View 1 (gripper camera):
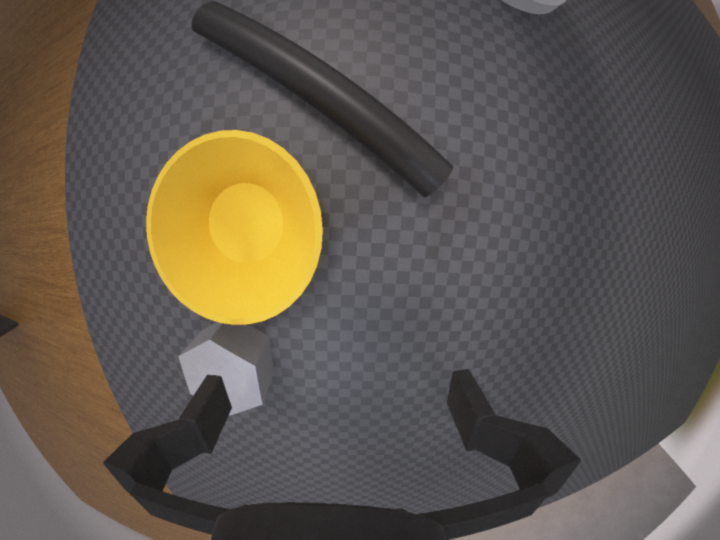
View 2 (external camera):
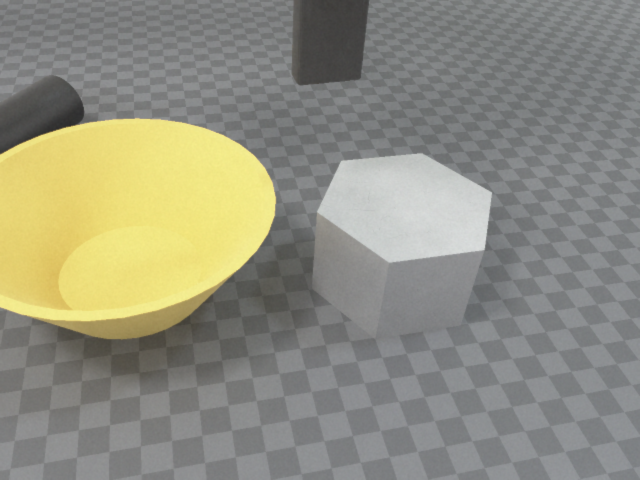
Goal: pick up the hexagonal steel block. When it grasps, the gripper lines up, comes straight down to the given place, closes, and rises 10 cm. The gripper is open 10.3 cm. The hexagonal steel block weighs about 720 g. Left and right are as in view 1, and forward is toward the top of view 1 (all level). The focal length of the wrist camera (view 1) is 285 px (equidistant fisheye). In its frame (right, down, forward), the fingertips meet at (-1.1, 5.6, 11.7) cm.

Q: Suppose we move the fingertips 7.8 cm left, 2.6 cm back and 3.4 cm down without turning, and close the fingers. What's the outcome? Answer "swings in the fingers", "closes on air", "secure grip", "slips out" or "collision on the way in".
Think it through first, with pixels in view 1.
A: Open fingertips: (156, 376) and (295, 388)
Their height above the table: 3.9 cm
Way in: clear.
Between the pads: nothing. They close 0.3 cm short of it.
Answer: closes on air

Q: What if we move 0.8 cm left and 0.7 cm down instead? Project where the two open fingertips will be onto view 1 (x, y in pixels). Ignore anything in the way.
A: (217, 381) and (428, 380)

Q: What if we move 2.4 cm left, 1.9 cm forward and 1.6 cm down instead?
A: (189, 339) and (395, 339)

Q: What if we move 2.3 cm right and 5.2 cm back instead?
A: (289, 462) and (469, 449)

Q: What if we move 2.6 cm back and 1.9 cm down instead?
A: (248, 405) and (432, 401)
